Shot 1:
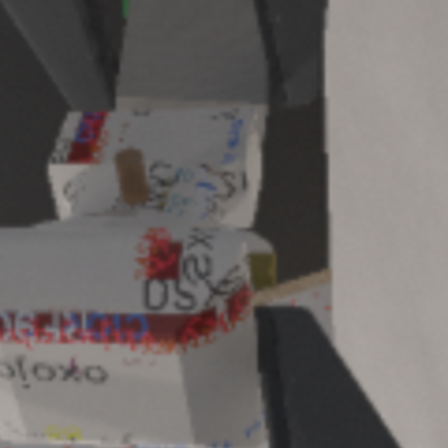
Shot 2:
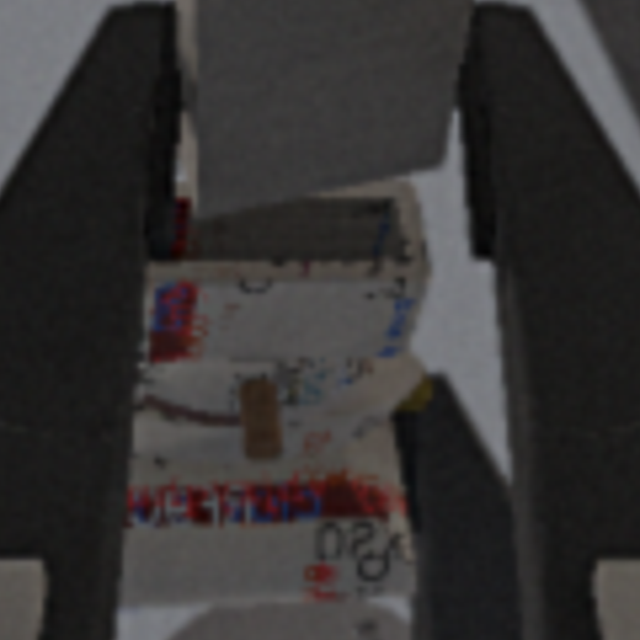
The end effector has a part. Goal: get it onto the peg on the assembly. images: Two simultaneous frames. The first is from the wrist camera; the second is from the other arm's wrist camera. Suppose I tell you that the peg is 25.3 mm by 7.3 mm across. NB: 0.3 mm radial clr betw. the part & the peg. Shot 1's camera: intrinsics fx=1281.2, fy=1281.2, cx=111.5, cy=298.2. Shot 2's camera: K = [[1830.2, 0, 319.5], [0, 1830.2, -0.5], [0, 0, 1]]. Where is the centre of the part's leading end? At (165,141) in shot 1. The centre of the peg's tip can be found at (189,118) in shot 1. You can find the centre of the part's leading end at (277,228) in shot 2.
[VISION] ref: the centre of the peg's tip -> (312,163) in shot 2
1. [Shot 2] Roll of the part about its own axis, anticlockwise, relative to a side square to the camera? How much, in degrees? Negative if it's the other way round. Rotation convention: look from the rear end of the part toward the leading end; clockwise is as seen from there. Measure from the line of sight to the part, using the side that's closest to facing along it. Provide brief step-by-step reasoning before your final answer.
Across its leading end, its midline runs from (125,230) to (425,227)
Square to the camera, that would run from (129,197) to (425,259)
So it's rolled about 15° clockwise
Answer: -15
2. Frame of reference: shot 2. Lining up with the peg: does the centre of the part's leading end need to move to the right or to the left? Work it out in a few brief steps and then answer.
Leading end at (277,228), peg at (312,163)
Gap along the axis ≈ 8.5 mm
Pushed straight on, it lands at (280,180)
Its miss has a component of 31.3 px to the left
Scale that way ≈ 10.13 px/mm
Offset = 31.3 / 10.13 = 3.1 mm
Answer: right
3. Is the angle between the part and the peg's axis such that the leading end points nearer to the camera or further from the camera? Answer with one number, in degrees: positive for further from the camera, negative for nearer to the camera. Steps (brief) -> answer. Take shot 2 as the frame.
Leading end at (277,228)
50 mm back along its center line: (226,471)
If it were straight, that would be at (265,456)
The difference has a component of 18.6 px nearer to the camera
At about 7.57 px/mm, that's 18.6 / 7.57 = 2.5 mm
Its rear end leans asin(2.5 / 50) = 3° that way, so its leading end points further from the camera
Answer: +3
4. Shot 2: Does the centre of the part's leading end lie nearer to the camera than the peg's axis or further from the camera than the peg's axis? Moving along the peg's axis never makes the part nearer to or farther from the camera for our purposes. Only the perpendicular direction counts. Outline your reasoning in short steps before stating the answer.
Shot 2: leading end at (277,228), peg at (312,163)
Shot 1: leading end at (165,141), peg at (189,118)
Let g be the gap along the axis, d the offset away from shot 2's camera, and s the offset to the right in shot 2
s ≈ -3.1 mm
In shot 2 it looks 6.9 mm out along the axis: 0.58 g - 0.81 d - 0.01 s = 6.9
In shot 1 it looks 4.1 mm out along the axis: 0.6 g + 0.76 d - 0.27 s = 4.1
Solving: g = 8.5 mm, d = -2.4 mm
Answer: nearer
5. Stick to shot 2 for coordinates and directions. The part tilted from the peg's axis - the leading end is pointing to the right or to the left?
right
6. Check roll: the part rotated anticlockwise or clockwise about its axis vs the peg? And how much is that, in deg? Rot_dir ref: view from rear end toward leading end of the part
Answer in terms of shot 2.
10° anticlockwise
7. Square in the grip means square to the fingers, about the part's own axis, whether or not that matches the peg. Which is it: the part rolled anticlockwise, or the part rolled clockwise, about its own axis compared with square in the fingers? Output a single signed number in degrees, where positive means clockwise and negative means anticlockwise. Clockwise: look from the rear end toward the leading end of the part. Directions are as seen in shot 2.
-9
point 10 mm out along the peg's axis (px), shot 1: (186,155)
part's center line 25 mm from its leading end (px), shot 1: (137,240)
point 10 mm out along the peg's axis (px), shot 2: (308,219)
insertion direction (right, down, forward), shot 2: [0.05, -0.65, -0.76]
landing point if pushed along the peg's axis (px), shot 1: (168,110)
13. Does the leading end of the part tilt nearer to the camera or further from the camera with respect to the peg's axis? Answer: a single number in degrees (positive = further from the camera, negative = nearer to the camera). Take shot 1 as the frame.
+1
